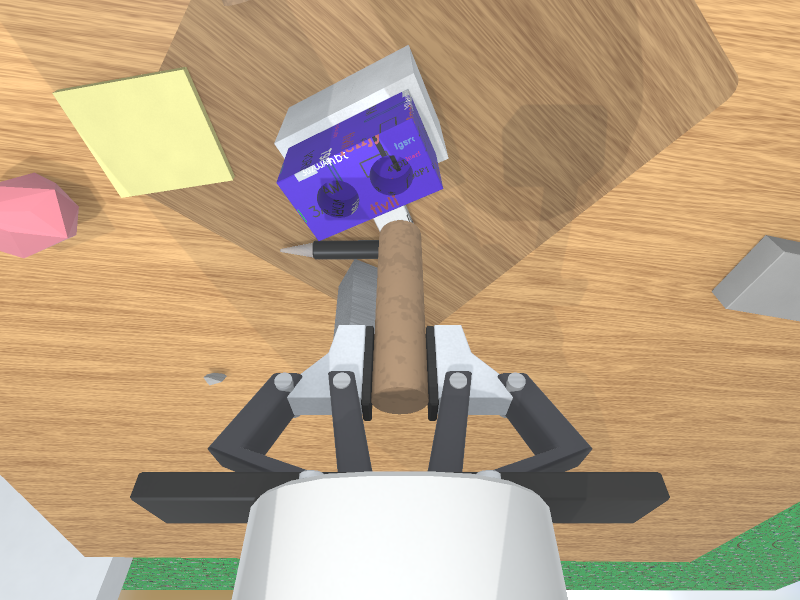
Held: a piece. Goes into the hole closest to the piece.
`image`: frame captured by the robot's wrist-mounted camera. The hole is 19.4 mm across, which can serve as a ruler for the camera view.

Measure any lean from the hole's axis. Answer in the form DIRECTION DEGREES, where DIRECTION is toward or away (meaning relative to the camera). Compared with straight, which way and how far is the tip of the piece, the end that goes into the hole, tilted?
toward 6
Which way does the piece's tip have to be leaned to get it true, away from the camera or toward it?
Away
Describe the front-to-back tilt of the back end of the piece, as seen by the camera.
Leaning away from the camera
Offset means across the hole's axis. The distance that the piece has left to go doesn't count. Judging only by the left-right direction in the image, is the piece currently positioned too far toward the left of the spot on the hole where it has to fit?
No
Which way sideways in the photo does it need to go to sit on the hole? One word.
left
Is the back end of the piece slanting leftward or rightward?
It slants leftward.
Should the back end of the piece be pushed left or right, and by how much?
Right, 2°
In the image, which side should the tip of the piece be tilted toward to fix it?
Left
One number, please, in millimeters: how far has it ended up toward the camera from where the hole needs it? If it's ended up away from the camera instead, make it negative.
-1.1 mm
